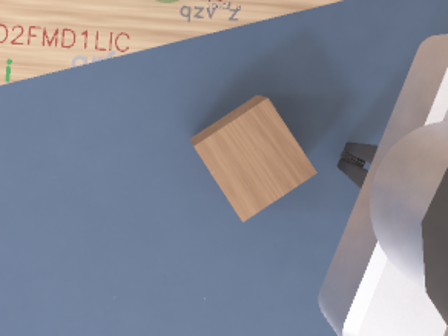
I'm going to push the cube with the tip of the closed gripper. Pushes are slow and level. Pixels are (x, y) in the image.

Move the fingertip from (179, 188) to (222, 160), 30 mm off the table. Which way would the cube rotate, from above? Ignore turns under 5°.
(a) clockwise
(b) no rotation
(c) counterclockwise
a
